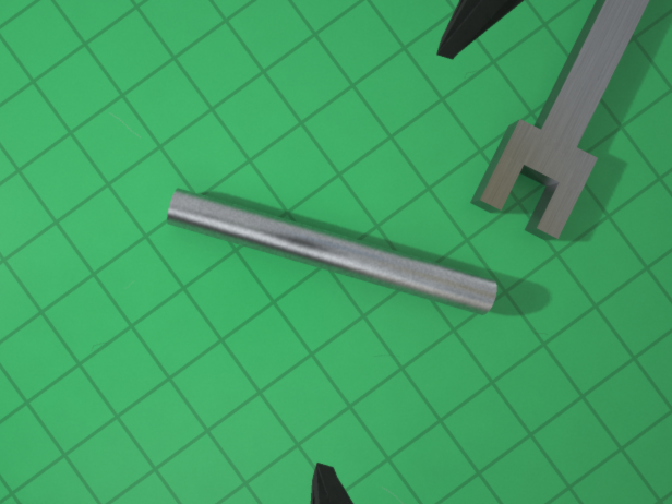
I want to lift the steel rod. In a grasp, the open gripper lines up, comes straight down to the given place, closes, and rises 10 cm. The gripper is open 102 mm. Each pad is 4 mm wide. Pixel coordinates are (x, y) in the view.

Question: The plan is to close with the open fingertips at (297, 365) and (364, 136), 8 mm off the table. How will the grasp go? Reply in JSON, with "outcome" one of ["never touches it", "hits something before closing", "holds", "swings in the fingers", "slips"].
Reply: {"outcome": "holds"}
